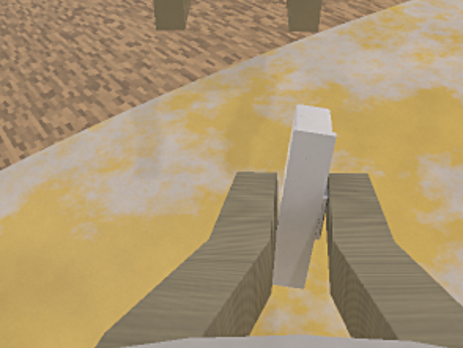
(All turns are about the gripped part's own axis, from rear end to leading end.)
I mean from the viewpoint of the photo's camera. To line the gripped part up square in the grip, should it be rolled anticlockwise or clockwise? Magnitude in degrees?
anticlockwise, 9 degrees
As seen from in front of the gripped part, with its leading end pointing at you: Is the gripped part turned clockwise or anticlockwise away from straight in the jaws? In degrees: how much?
anticlockwise, 9 degrees
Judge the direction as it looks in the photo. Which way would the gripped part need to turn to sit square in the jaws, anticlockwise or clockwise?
anticlockwise
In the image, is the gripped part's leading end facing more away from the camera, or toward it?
away
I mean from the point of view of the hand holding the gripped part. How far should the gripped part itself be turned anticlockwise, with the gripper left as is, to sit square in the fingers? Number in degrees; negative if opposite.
+9
